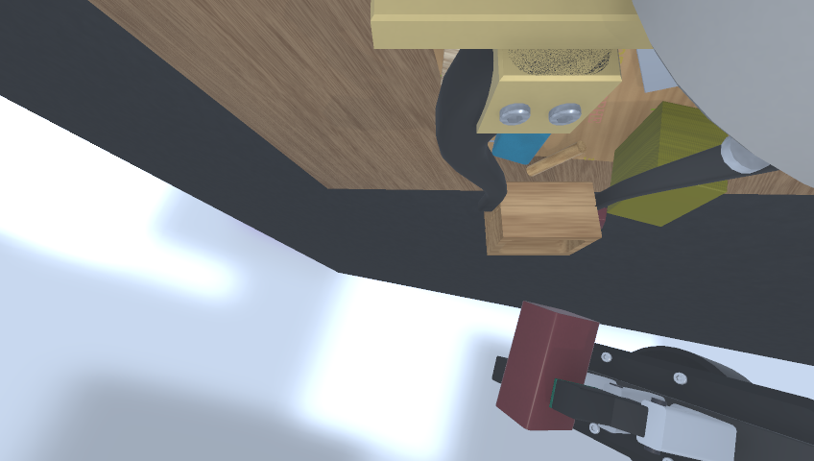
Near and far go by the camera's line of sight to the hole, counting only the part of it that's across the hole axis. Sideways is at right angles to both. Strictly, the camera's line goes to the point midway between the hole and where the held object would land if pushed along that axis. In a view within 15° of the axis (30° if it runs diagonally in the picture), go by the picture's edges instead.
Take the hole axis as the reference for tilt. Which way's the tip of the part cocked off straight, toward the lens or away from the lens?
Toward

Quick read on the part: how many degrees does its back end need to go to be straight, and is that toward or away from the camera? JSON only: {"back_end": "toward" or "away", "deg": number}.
{"back_end": "toward", "deg": 8}

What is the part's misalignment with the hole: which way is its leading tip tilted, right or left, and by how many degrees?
Right, 20 degrees

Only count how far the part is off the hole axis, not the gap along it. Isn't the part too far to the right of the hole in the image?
Yes
